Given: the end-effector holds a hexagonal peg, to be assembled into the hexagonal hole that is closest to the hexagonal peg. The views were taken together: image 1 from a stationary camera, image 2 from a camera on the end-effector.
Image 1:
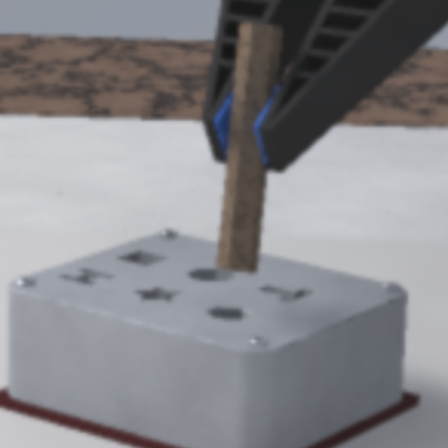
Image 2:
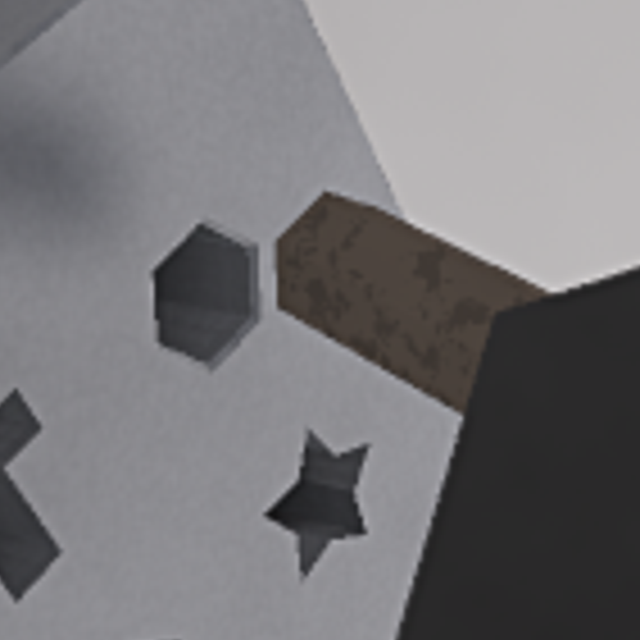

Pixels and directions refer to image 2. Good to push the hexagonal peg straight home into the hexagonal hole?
No. Swing the hexagonal peg's rear end 13 degrees toward the top of the picture and 6 degrees away from the viewer, pivoting on its tip. Turn it 9 degrees clockwise, as seen from its rear end. Move the hexagonal peg 4 mm toward the bottom of the picture and 1 mm away from the viewer. Then push it straight in.
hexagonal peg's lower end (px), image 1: x=236, y=270
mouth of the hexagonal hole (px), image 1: x=229, y=312
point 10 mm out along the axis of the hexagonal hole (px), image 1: x=231, y=275
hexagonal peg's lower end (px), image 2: x=327, y=257
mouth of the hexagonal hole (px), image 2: x=208, y=295
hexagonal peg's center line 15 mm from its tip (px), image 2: x=457, y=326
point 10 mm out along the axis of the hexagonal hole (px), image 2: x=299, y=312
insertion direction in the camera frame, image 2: [-0.81, -0.10, 0.58]
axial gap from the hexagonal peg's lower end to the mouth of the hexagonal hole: 13 mm
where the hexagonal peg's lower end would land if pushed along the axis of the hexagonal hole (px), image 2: x=210, y=238
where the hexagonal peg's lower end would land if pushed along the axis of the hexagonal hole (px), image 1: x=235, y=318
